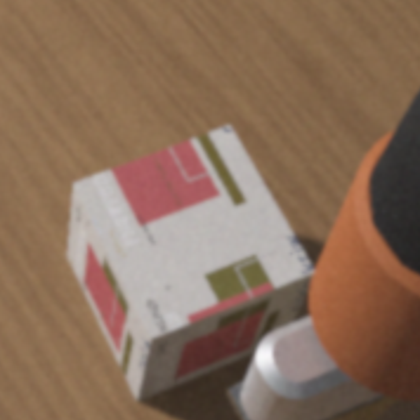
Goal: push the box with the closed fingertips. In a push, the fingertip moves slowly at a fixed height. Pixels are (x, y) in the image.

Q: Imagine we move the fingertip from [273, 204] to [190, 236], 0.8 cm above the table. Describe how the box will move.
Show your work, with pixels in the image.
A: In the image, it goes mostly left.
The center of mass is at [183, 263]. Projected to the push's height, it's at [176, 289].
The push's line passes above the center of mass.
Pushing left, above the center of mass, turns it counterclockwise.
Answer: It slides, and turns counterclockwise by about 25° (seen from above).
